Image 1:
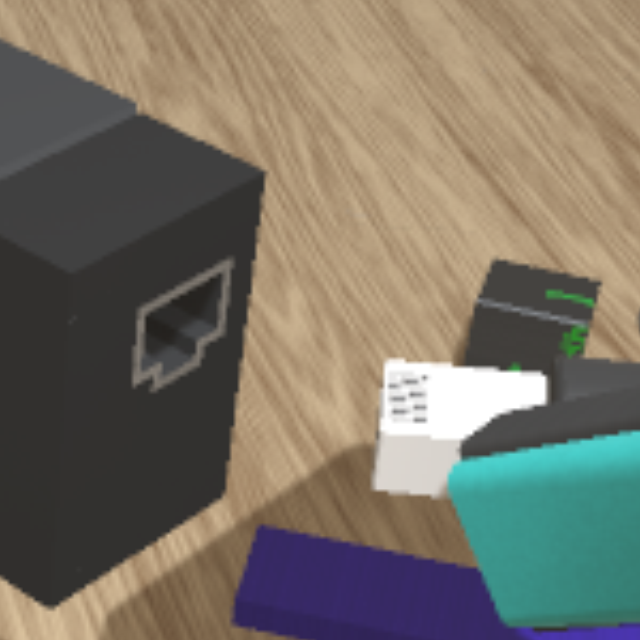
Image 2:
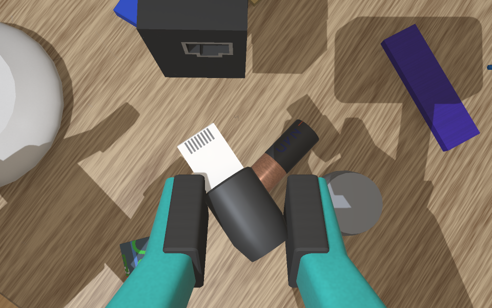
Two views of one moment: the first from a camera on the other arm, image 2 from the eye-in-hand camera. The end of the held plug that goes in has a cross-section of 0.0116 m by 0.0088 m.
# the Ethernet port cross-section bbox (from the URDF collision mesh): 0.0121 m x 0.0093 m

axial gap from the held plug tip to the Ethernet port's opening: 26 mm
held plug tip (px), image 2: (196, 136)
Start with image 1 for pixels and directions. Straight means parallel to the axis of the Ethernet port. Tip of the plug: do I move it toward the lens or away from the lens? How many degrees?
Away from the lens, 27°
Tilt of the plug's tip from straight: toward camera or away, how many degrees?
Toward, 27°
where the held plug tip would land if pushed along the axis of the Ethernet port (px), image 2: (198, 45)
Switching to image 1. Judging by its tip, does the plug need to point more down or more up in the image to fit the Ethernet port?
up
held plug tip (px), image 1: (378, 424)
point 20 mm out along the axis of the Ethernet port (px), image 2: (206, 117)
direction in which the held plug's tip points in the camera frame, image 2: [-0.56, -0.82, 0.12]
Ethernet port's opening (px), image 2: (208, 48)
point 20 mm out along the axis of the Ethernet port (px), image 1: (341, 406)
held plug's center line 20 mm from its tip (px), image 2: (236, 197)
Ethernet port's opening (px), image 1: (182, 321)
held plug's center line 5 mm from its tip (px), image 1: (433, 429)
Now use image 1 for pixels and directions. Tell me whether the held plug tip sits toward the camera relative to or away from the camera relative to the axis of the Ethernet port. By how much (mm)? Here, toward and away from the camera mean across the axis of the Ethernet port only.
toward, 3 mm
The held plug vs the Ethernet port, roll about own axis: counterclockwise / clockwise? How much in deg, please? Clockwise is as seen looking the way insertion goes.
counterclockwise, 1 degree
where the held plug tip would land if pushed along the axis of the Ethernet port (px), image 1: (167, 311)
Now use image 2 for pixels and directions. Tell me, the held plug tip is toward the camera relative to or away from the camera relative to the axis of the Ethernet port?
toward
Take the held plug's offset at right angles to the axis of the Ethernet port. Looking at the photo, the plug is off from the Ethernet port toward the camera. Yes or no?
Yes
